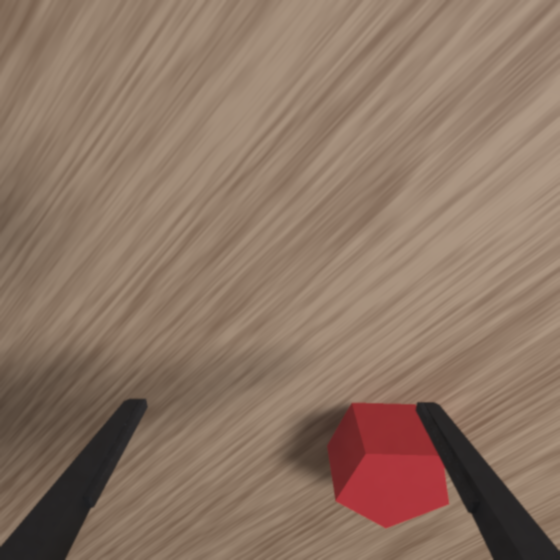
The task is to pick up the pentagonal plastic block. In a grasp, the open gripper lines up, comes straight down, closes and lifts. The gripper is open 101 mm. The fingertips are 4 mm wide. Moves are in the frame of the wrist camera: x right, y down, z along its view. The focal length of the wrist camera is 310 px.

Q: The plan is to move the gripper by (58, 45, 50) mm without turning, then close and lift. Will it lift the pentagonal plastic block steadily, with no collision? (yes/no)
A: yes
